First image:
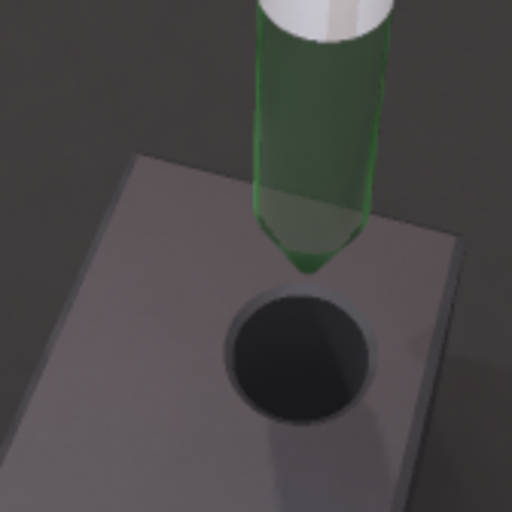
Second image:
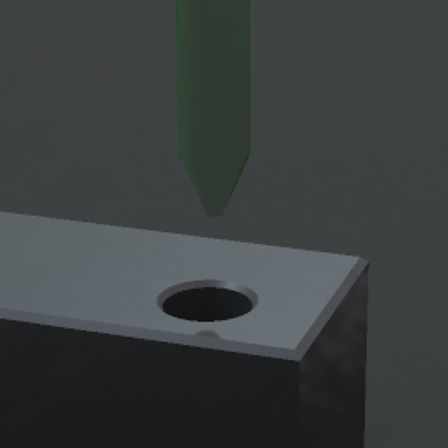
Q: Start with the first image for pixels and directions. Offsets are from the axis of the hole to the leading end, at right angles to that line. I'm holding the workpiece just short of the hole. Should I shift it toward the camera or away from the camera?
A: I should shift it toward the camera.
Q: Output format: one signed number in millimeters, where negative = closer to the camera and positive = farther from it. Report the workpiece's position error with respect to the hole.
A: 1.1
